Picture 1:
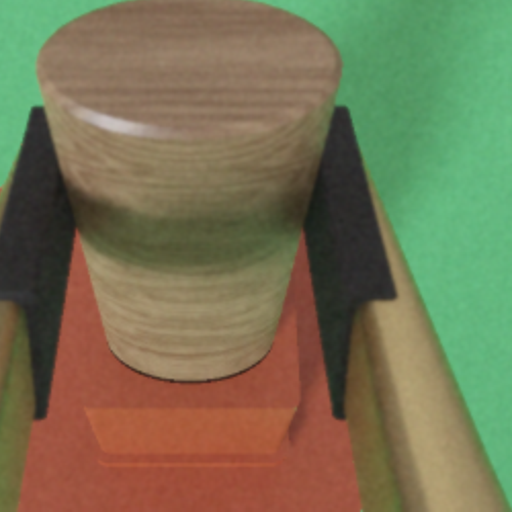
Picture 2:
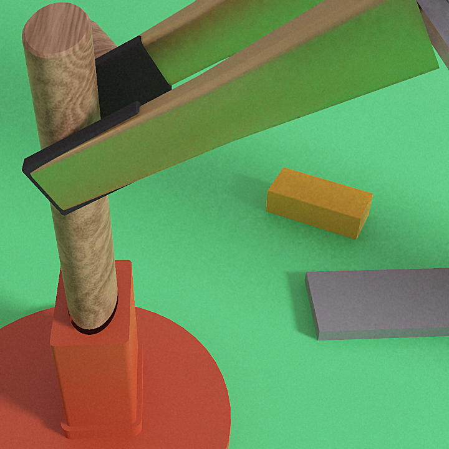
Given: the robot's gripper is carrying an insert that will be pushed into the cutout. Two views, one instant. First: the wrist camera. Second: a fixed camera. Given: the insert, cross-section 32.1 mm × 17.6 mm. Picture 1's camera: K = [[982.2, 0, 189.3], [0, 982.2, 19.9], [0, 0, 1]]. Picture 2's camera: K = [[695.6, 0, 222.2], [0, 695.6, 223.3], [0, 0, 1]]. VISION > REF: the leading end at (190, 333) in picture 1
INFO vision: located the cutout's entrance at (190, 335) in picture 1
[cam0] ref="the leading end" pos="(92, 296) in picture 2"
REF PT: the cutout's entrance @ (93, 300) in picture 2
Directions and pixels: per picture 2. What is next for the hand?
It's lined up and straight, so guide it straight in.
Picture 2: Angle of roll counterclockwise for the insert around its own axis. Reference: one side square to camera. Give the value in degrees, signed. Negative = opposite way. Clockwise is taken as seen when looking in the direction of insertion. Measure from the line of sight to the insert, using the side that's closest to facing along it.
-9
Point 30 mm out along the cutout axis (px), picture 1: (190, 286)
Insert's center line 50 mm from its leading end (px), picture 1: (190, 240)
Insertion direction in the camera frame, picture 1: [0.00, 0.54, 0.84]
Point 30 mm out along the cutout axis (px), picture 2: (84, 238)
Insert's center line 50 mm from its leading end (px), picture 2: (78, 186)
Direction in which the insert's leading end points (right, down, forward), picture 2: [-0.03, 0.75, 0.66]
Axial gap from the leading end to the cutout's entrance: 1.8 mm
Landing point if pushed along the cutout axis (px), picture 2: (93, 300)
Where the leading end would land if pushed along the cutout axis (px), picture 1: (190, 336)
